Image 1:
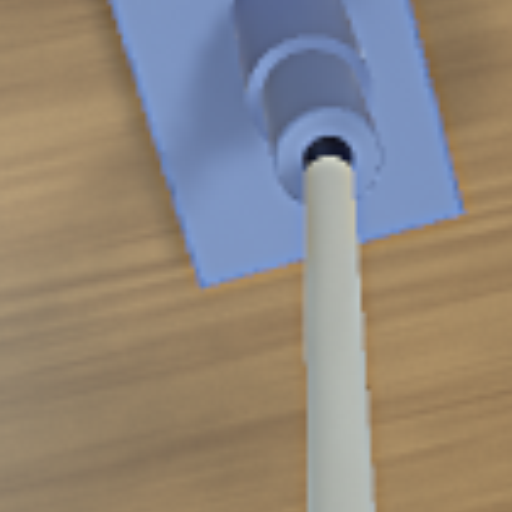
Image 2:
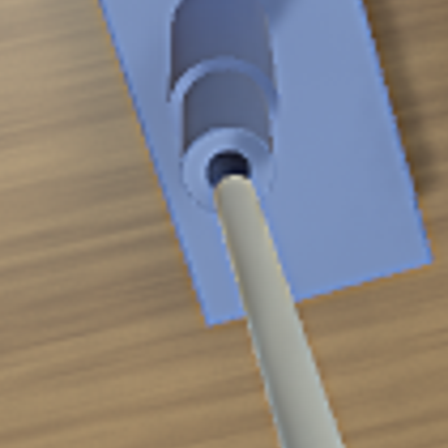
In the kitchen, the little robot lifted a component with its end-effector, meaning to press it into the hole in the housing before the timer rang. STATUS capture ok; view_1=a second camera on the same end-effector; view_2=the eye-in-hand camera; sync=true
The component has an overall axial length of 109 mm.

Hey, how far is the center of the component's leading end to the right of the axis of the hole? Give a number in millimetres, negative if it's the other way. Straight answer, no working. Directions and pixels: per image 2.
+0.7
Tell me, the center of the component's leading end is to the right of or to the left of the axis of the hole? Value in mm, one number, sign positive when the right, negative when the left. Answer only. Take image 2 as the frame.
+0.7
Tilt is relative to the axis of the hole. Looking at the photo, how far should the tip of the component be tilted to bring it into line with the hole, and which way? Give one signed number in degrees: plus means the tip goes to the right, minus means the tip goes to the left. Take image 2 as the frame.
5°
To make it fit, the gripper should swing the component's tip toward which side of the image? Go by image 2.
Right
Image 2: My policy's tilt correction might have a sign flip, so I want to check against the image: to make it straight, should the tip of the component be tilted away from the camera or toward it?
The tip should be tilted toward the camera.
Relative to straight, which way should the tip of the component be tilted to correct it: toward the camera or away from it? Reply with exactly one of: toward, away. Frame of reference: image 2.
toward
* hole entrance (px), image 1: (328, 159)
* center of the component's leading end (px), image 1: (328, 178)
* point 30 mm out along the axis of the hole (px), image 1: (357, 262)
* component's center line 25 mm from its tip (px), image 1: (332, 279)
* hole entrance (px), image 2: (228, 172)
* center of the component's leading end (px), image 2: (234, 195)
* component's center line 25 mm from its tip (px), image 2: (257, 270)
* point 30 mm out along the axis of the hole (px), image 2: (233, 272)
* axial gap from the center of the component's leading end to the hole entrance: 6.9 mm
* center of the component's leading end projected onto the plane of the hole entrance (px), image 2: (233, 174)
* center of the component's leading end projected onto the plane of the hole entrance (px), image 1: (323, 157)
